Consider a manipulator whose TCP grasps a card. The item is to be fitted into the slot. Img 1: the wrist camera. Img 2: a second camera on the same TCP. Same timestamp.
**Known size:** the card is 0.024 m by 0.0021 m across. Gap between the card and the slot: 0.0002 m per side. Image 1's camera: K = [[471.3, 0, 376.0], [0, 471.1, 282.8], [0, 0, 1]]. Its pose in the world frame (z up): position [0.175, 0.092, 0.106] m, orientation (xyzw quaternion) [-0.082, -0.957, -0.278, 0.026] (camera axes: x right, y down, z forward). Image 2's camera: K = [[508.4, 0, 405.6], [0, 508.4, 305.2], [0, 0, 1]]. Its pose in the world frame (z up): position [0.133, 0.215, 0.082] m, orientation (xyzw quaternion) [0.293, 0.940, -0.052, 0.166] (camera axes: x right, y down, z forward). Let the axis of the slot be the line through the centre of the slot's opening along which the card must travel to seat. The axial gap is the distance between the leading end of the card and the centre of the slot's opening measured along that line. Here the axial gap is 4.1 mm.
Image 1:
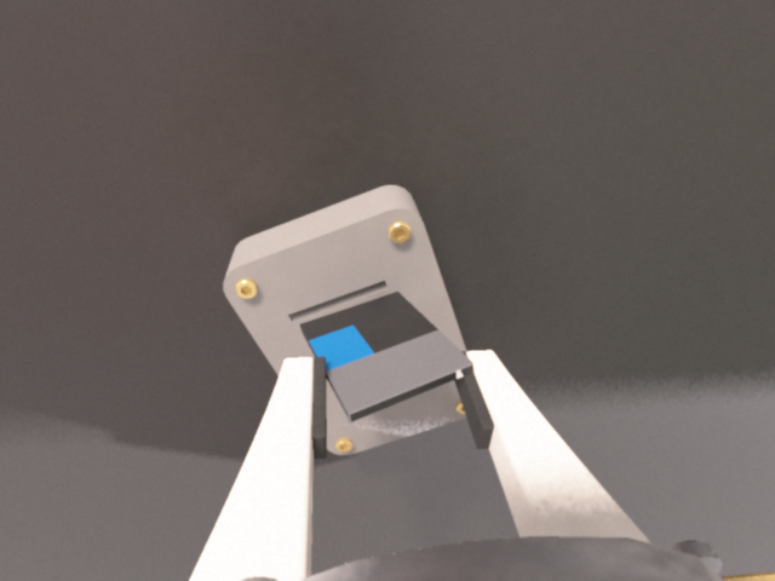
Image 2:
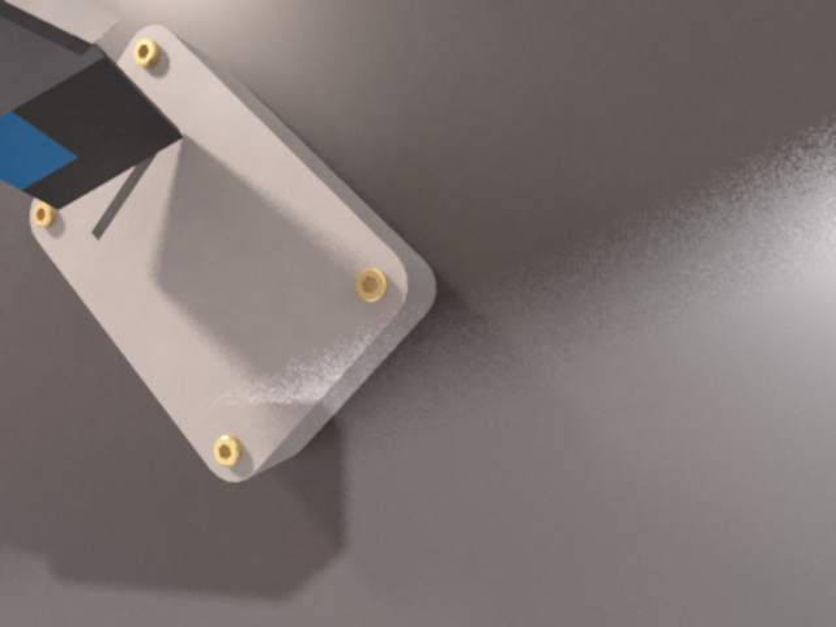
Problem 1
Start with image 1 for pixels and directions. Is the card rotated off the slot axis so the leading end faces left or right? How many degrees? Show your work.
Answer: Leading end at (350, 310)
30 mm back along its center line: (409, 385)
If it were straight, that would be at (359, 409)
The difference has a component of 51.5 px right
At about 5.71 px/mm, that's 51.5 / 5.71 = 9.0 mm
Its rear end leans asin(9.0 / 30) = 17° that way, so its leading end points left
Answer: 17° left
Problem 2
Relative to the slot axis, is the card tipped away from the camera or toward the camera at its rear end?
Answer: Toward
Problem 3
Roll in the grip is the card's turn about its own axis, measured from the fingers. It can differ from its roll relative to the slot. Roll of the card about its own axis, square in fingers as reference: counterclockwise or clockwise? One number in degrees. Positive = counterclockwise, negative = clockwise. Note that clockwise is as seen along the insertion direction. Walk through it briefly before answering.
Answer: Across its leading end, its midline runs from (300, 327) to (398, 294)
Square in the fingers, that would run from (299, 319) to (398, 302)
So it's rolled about 10° counterclockwise
Answer: +10
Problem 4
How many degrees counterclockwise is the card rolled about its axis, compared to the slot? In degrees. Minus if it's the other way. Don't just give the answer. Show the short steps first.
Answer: Across its leading end, its midline runs from (300, 327) to (398, 294)
Matched to the slot, that would run from (304, 337) to (395, 285)
So it's rolled about 13° clockwise
Answer: -13
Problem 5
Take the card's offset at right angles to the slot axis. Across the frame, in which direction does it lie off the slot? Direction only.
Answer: right
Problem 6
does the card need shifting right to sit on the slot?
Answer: no
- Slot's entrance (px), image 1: (337, 301)
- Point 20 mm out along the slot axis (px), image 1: (340, 358)
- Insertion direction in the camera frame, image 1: [-0.10, -0.53, 0.84]
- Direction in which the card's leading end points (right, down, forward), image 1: [-0.39, -0.39, 0.84]
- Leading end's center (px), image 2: (119, 169)
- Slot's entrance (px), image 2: (129, 184)
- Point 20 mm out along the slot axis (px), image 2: (7, 153)
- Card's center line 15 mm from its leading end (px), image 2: (48, 116)
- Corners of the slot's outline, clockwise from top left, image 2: (162, 125), (170, 133), (98, 241), (91, 232)
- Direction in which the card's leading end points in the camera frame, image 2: [0.12, 0.23, 0.96]
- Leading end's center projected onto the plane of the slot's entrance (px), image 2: (140, 175)
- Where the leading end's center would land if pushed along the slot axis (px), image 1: (349, 300)
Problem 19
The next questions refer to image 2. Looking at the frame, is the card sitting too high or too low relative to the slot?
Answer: Too high
